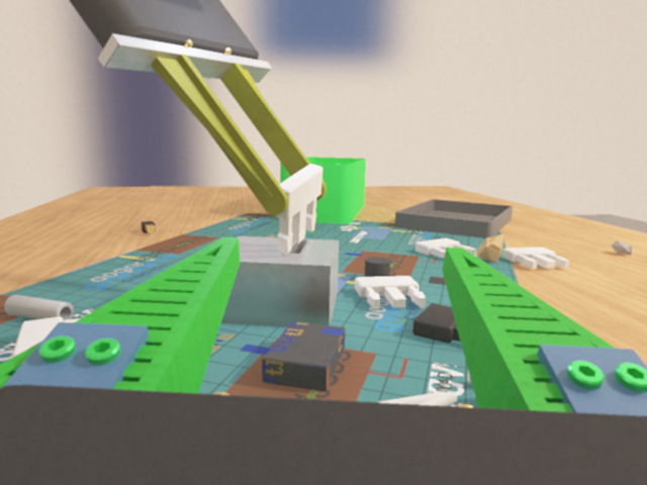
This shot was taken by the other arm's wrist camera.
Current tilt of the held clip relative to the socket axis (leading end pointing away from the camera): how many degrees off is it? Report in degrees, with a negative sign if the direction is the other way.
18
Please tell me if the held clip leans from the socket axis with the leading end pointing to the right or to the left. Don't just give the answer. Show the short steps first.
Leading end at [297, 239]
30 mm back along its center line: [299, 193]
If it were straight, that would be at [297, 188]
The difference has a component of 2.0 px to the right
At about 1.77 px/mm, that's 2.0 / 1.77 = 1.1 mm
Its top leans asin(1.1 / 30) = 2° that way, so its leading end points to the left
Final answer: Left
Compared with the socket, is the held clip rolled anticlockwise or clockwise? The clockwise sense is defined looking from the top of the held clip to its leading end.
Clockwise
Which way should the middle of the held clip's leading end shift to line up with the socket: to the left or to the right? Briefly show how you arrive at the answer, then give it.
Leading end at [297, 239], socket at [298, 246]
Gap along the axis ≈ 6.0 mm
Pushed straight in, it lands at [297, 249]
Its miss has a component of 1.7 px to the left
Scale that way ≈ 1.66 px/mm
Offset = 1.7 / 1.66 = 1.0 mm
Final answer: Right
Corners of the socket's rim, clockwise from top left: [298, 239], [308, 240], [299, 253], [287, 253]
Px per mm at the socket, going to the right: 1.6
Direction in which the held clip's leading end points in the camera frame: [-0.07, 0.85, 0.52]
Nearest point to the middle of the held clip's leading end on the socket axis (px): [298, 236]
